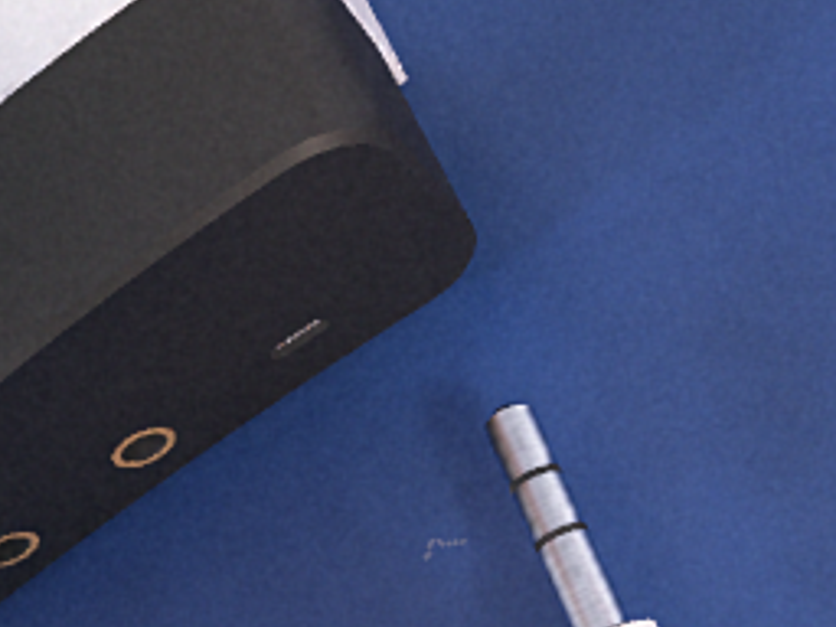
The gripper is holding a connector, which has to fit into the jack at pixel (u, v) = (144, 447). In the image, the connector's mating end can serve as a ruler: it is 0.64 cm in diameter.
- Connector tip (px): [506, 412]
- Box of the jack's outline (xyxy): [120, 432, 167, 462]
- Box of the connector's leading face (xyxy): [488, 401, 523, 422]
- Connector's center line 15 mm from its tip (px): [555, 524]
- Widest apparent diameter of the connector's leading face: 38 px
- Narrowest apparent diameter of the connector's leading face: 15 px
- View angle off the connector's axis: 66°
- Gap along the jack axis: 23.8 mm
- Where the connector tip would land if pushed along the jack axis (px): [424, 254]
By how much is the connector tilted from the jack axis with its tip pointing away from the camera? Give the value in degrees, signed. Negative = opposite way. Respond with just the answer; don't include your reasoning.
+2
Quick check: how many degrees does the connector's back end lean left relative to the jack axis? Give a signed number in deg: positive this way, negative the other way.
+4
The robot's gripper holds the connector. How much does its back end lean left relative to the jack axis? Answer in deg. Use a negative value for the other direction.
+4
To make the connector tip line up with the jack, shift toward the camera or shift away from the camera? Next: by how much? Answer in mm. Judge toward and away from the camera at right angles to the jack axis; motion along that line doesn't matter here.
14.3 mm away
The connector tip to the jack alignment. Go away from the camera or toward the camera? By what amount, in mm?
14.3 mm away
